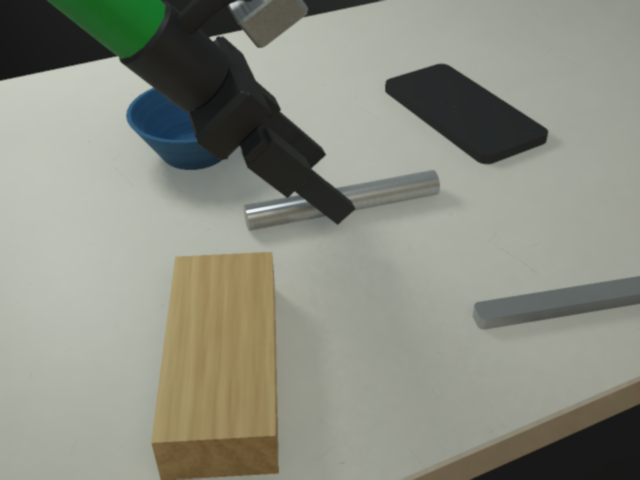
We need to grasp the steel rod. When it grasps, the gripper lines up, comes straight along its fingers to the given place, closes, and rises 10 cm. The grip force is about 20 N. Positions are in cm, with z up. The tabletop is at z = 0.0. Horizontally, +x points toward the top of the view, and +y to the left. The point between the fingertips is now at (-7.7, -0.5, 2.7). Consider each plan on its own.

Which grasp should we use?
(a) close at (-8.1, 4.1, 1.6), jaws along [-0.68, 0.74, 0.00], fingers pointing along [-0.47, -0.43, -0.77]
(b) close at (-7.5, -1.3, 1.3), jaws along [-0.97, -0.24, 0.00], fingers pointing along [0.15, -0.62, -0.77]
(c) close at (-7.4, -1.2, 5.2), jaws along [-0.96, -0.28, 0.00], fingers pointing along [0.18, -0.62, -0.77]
(b)

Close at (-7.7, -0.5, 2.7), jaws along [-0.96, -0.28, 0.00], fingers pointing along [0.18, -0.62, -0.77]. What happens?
The fingers miss it, and close on air.

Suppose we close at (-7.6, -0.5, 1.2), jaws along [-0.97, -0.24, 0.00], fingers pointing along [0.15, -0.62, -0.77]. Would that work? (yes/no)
yes

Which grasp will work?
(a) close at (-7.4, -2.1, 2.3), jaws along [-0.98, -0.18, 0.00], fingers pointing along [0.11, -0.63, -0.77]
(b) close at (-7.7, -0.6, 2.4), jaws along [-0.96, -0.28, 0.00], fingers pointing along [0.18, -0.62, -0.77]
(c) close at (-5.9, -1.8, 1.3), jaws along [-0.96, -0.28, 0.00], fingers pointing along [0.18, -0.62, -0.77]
(c)

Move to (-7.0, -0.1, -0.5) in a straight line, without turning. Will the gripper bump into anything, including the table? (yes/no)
yes

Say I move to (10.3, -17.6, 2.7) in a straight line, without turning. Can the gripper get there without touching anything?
Yes

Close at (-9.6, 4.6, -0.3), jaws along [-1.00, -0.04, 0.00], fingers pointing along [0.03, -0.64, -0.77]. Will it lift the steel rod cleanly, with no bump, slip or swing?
No.
